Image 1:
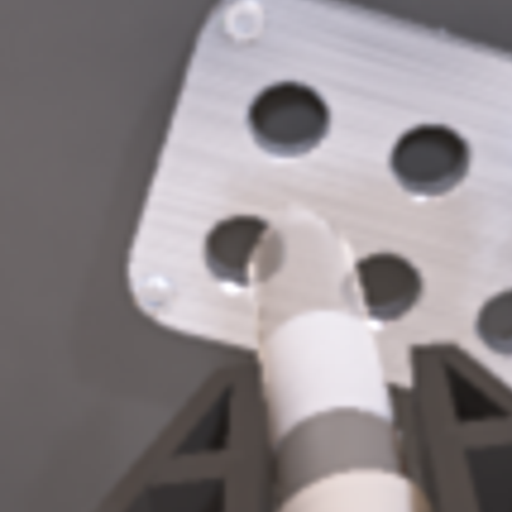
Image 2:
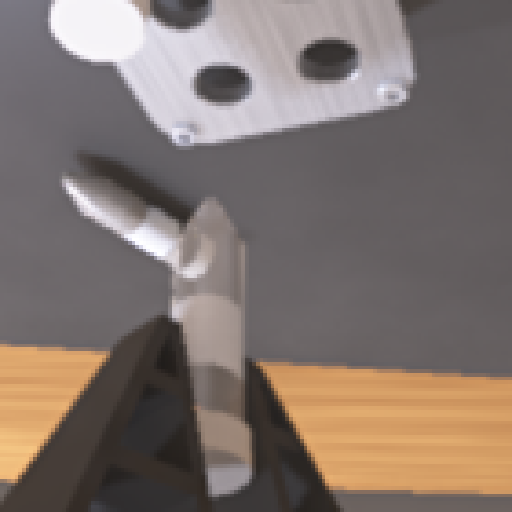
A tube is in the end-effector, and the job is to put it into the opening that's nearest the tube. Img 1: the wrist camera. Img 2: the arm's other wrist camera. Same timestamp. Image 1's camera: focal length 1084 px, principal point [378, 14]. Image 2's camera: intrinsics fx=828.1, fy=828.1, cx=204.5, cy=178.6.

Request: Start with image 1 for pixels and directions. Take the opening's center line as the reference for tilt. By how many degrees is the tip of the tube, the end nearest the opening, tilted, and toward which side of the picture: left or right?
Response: 5.2° to the left
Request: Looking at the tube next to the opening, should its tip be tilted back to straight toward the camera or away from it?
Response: Its tip should be tilted back away from the camera.
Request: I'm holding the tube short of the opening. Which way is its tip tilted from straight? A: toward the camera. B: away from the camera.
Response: A
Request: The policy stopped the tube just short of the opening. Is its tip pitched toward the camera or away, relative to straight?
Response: Its tip is pitched toward the camera.
